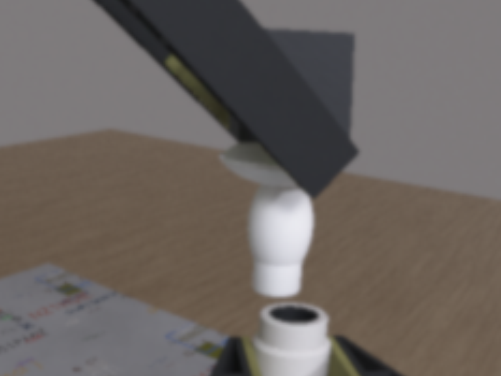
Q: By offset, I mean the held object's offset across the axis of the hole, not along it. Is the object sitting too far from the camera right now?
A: No

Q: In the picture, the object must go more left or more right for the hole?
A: More right

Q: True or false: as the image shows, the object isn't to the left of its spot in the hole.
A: False

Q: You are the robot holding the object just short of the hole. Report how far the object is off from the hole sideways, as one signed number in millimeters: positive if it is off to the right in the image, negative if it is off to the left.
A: -5 mm
